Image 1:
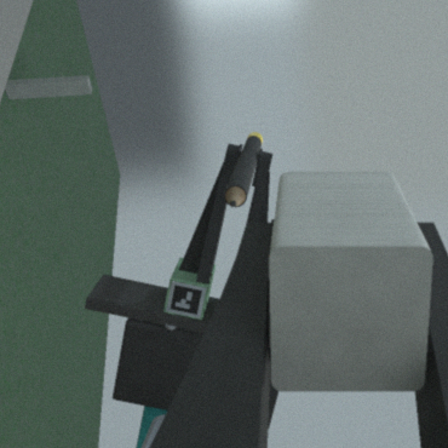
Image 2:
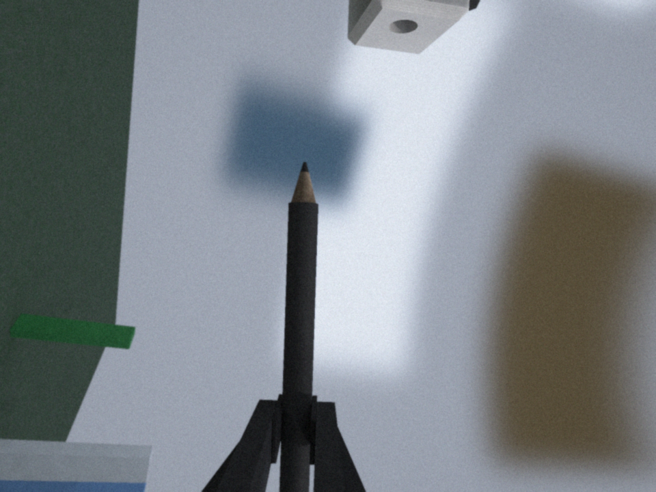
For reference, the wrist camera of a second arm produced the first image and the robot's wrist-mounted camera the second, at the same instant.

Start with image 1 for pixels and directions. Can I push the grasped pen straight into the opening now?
No. Tilt the grasped pen's tail end 3° nearer to the camera, pivoting on its leading end. Move the grasped pen 26.9 mm to the right and 10.5 mm nearer to the camera. Then push it straight in.
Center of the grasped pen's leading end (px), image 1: [232, 206]
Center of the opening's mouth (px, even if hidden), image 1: [327, 239]
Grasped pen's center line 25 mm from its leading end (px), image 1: [239, 184]
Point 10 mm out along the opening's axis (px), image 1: [326, 223]
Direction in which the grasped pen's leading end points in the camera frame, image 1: [0.01, 0.23, -0.97]
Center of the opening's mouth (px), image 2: [403, 26]
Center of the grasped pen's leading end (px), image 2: [304, 162]
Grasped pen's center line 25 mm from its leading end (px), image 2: [301, 260]
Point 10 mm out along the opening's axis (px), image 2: [401, 63]
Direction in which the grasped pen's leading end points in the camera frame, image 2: [0.03, -1.00, -0.01]
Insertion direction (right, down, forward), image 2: [0.03, -1.00, -0.06]
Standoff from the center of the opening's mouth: 40.3 mm
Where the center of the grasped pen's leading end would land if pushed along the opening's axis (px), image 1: [212, 266]
